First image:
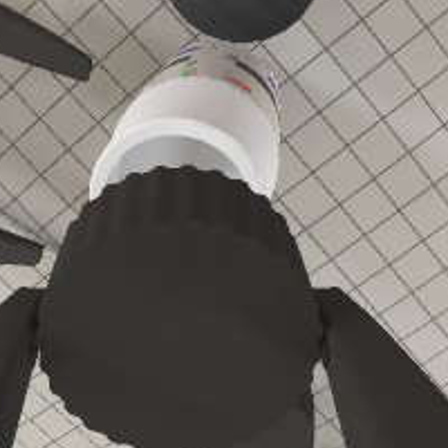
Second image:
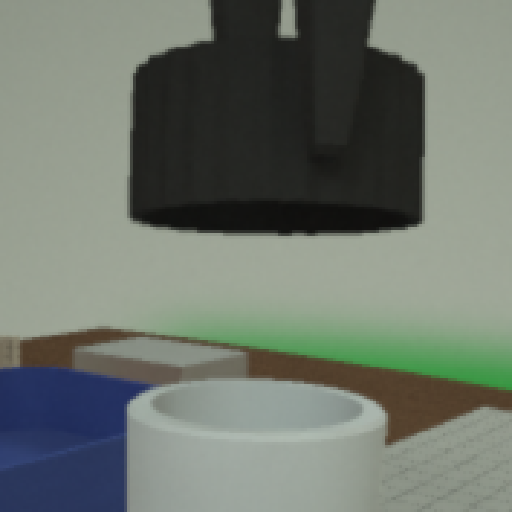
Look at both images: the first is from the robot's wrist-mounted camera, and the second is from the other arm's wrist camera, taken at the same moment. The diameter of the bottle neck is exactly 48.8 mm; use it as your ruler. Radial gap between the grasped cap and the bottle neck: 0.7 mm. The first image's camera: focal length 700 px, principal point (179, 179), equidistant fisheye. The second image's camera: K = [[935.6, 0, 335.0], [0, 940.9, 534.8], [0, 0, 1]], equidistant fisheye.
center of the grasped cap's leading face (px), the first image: (179, 280)
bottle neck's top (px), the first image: (176, 206)
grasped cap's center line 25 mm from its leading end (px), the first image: (179, 343)
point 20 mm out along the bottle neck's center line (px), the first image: (163, 238)
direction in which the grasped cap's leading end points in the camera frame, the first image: [0.00, -0.36, 0.93]
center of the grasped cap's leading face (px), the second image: (276, 219)
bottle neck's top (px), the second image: (257, 403)
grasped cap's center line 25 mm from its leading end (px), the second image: (278, 92)
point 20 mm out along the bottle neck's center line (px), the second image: (261, 297)
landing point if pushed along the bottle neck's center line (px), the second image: (267, 396)
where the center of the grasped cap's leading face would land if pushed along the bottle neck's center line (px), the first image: (197, 219)
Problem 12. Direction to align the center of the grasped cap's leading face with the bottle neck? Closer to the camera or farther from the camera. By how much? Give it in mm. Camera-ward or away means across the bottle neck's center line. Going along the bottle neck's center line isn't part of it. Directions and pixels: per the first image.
closer, 1.5 mm
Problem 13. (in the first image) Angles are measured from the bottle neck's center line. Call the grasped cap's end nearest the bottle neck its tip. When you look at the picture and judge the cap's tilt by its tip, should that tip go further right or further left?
The tip should go further right.
